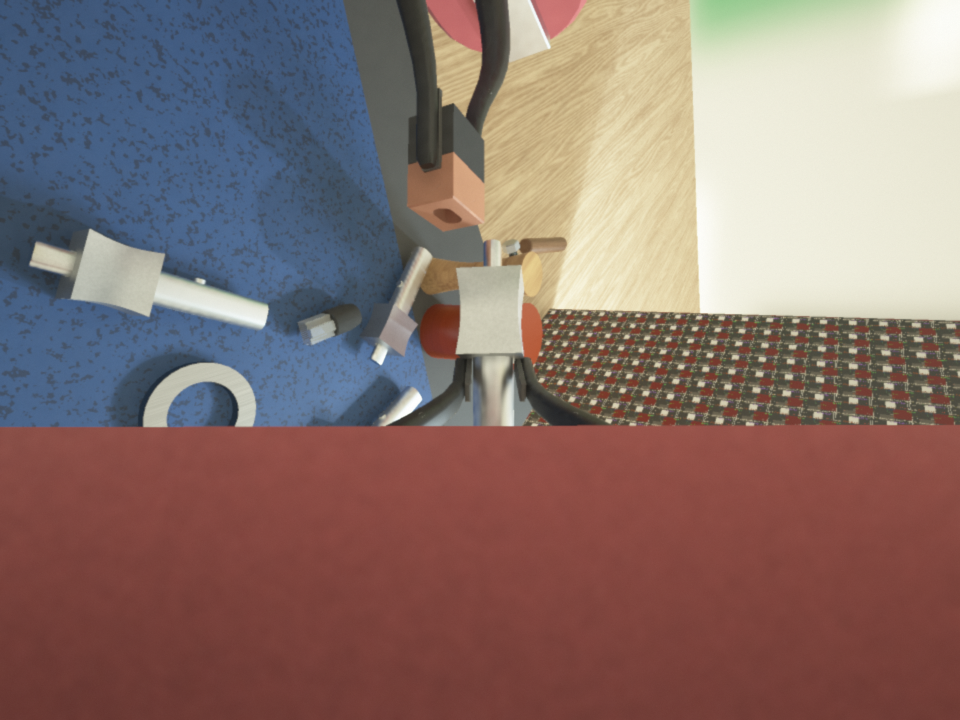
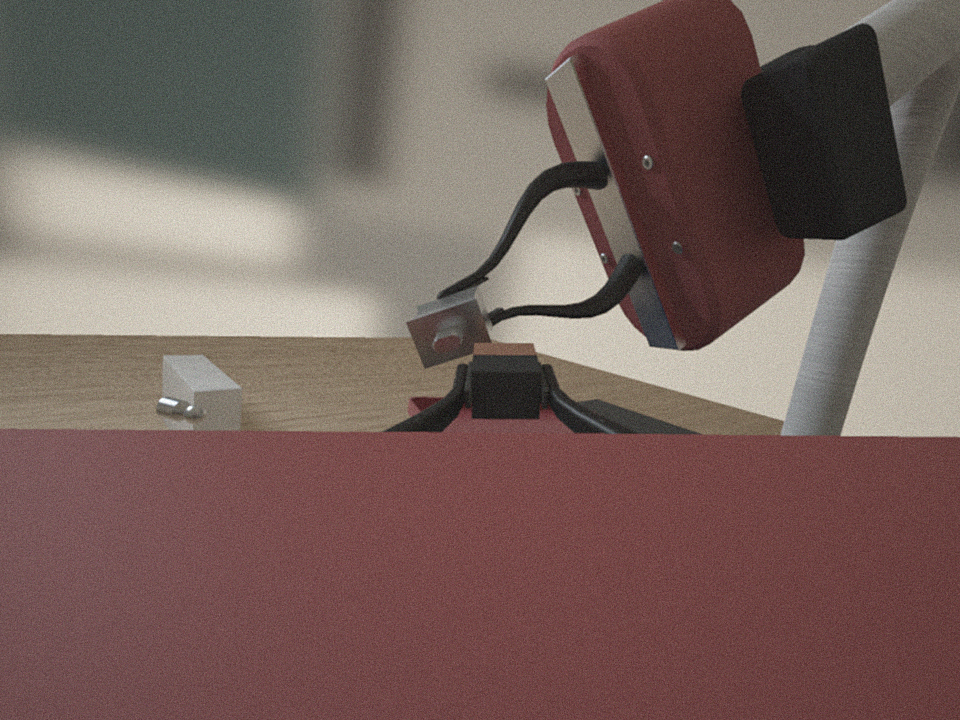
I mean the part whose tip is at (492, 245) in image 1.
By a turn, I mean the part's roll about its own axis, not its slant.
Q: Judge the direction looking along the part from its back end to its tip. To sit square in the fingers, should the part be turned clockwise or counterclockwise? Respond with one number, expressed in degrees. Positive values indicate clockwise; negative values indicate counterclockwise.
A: 7
